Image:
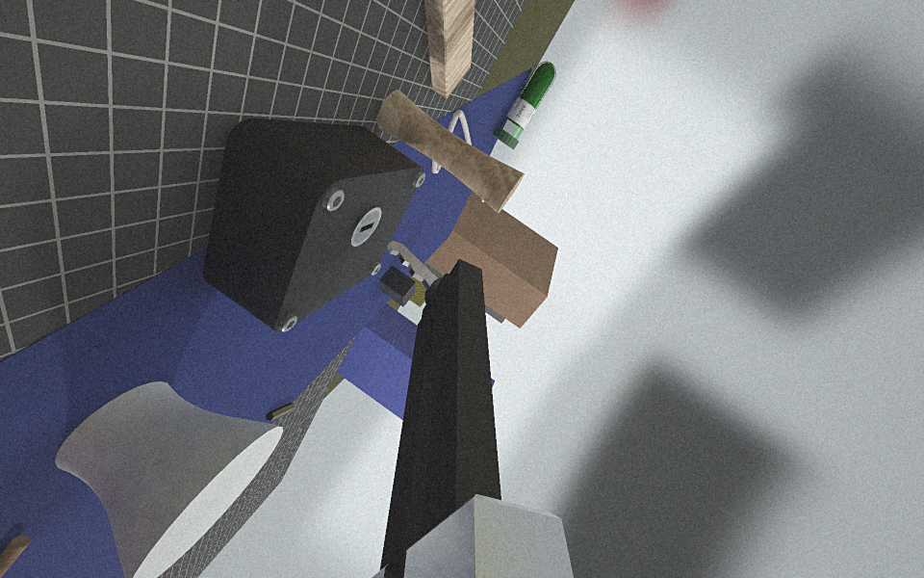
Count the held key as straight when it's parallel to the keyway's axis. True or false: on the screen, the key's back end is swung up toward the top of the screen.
False

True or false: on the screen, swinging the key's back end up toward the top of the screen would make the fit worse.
False

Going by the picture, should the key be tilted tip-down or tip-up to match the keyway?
tip-down

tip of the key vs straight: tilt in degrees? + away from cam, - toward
-5°
